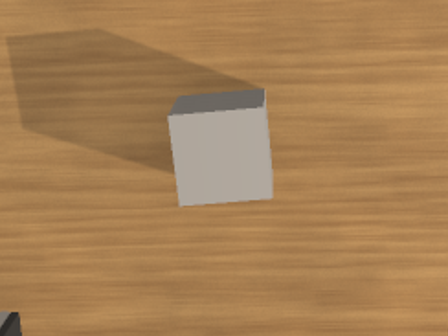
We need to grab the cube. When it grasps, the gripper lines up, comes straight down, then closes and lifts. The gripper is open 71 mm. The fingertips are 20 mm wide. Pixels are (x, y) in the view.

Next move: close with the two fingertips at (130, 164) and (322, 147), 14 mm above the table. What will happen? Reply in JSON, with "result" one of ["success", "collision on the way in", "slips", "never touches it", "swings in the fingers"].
{"result": "success"}
